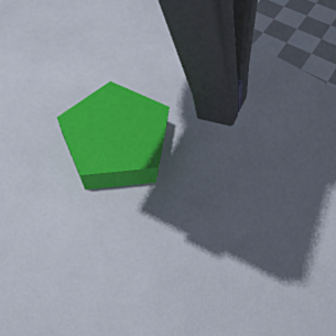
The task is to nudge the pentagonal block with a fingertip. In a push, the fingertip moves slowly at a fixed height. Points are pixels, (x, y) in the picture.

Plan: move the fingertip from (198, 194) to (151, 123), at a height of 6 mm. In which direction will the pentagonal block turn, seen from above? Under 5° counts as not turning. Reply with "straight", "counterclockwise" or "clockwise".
counterclockwise
